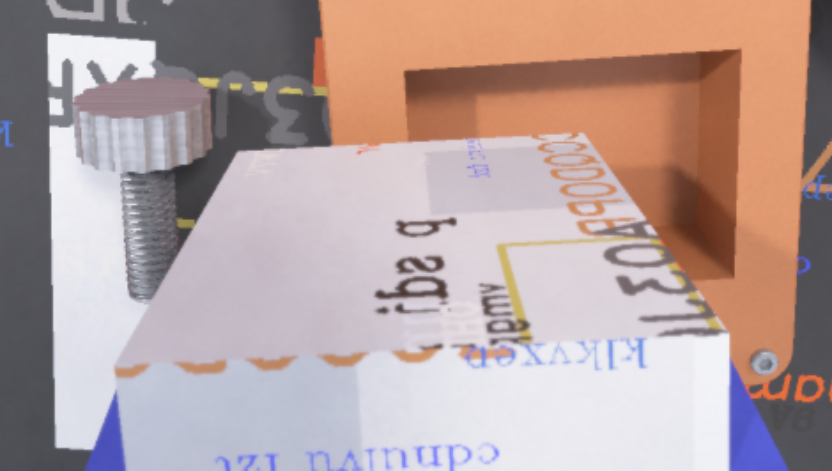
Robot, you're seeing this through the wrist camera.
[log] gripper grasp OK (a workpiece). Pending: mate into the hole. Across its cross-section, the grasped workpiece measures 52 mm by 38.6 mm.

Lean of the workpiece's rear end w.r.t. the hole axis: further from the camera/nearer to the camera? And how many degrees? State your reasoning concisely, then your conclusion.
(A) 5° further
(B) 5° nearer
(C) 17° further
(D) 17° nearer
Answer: Leading end at (417, 263)
30 mm back along its center line: (422, 363)
If it were straight, that would be at (422, 382)
The difference has a component of 18.3 px nearer to the camera
At about 7.15 px/mm, that's 18.3 / 7.15 = 2.6 mm
Its rear end leans asin(2.6 / 30) = 5° that way, so its leading end points further from the camera
=> B
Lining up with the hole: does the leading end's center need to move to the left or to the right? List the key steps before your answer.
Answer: Leading end at (417, 263), hole at (574, 177)
Gap along the axis ≈ 15.4 mm
Pushed straight in, it lands at (415, 218)
Its miss has a component of 164.3 px to the left
Scale that way ≈ 5.92 px/mm
Offset = 164.3 / 5.92 = 27.8 mm
=> right
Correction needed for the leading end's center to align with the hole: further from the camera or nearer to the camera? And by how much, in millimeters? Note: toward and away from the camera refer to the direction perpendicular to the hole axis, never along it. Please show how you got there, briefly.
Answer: Leading end at (417, 263), hole at (574, 177)
Gap along the axis ≈ 15.4 mm
Pushed straight in, it lands at (415, 218)
Its miss has a component of 4.2 px further from the camera
Scale that way ≈ 5.44 px/mm
Offset = 4.2 / 5.44 = 0.8 mm
=> 0.8 mm nearer
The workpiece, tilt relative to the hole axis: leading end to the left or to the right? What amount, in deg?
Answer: 1° left
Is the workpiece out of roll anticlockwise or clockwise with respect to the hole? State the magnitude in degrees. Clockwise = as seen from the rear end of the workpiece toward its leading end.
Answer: 1° clockwise
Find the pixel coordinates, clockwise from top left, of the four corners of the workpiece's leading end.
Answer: (237, 151), (583, 132), (588, 369), (258, 386)
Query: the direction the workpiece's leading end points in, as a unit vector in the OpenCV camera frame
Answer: [-0.01, -0.18, 0.98]
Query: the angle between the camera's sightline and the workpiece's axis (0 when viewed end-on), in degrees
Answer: 23
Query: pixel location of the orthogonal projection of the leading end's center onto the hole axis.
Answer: (593, 218)
